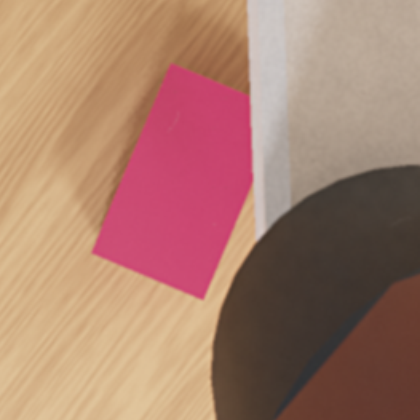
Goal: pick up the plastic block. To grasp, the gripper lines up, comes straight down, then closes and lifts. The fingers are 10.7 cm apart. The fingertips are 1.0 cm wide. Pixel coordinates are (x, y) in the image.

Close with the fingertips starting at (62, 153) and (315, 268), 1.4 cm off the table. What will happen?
It's held firmly, and lifts cleanly.
